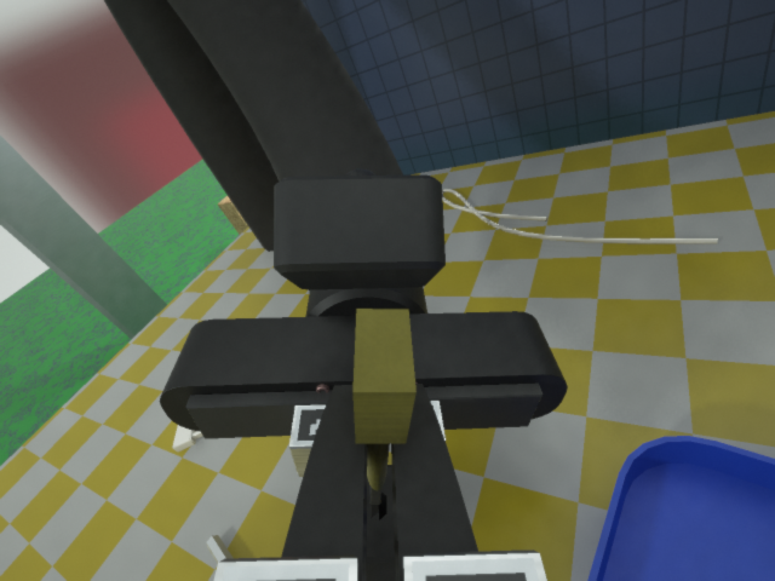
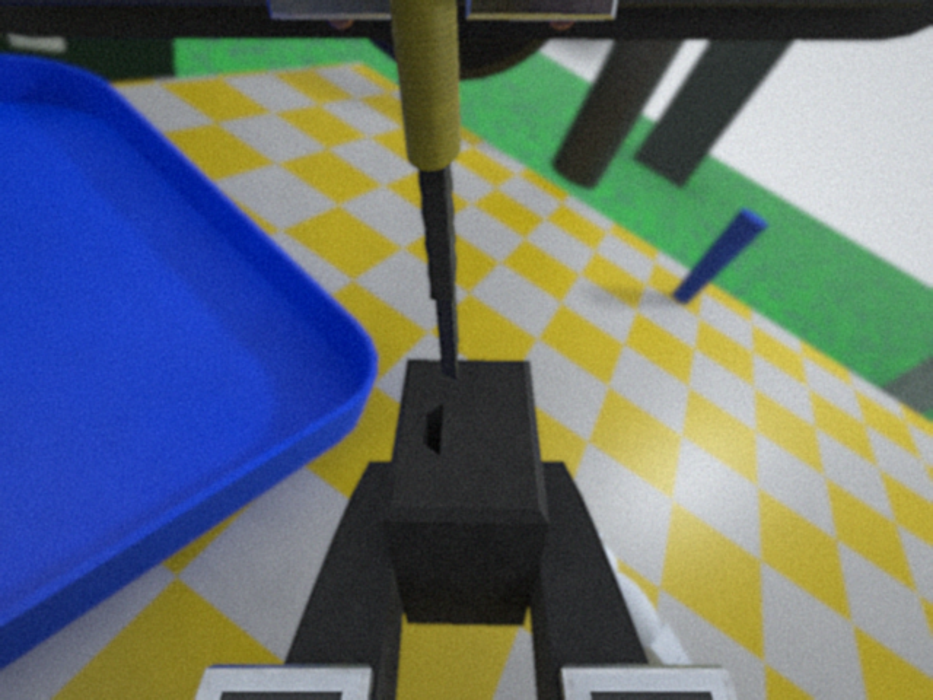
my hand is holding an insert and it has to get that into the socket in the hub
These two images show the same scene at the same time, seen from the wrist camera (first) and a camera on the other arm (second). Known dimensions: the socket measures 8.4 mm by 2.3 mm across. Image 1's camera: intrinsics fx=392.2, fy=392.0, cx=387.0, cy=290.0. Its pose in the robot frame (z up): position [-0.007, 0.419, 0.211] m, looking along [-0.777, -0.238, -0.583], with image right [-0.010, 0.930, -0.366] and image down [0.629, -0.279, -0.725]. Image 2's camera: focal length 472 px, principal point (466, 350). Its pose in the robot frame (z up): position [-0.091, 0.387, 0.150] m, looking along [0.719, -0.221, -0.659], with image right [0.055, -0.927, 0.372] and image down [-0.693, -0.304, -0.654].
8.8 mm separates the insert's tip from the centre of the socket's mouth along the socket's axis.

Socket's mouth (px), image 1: (382, 504)
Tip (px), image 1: (374, 503)
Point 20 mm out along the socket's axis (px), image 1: (382, 471)
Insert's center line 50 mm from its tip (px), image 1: (380, 399)
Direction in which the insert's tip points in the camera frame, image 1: [-0.04, 0.73, 0.68]
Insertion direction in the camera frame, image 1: [-0.01, 0.76, 0.65]
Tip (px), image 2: (450, 360)
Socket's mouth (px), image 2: (432, 428)
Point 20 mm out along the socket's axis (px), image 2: (423, 299)
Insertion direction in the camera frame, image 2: [0.00, 0.73, 0.68]
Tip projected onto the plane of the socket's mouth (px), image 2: (452, 409)
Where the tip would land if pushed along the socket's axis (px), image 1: (374, 516)
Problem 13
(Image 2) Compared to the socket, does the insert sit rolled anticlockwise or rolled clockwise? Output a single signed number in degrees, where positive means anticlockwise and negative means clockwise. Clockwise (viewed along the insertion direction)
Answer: 0
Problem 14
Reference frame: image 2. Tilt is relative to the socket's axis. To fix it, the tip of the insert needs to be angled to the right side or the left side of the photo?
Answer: It needs to be angled to the left side.
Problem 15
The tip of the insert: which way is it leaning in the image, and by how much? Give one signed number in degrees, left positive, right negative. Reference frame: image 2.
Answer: -2°
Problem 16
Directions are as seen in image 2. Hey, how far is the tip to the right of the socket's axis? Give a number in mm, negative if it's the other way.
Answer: 3
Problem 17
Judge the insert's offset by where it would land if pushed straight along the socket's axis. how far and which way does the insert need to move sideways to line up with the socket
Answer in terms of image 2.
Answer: 3 mm left
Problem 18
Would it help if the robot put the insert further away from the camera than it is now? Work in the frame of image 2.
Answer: No
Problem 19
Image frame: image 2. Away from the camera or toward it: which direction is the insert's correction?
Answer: Toward the camera.
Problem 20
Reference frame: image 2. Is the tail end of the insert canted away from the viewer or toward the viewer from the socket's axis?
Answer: Away
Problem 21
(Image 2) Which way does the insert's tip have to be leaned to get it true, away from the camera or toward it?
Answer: Away
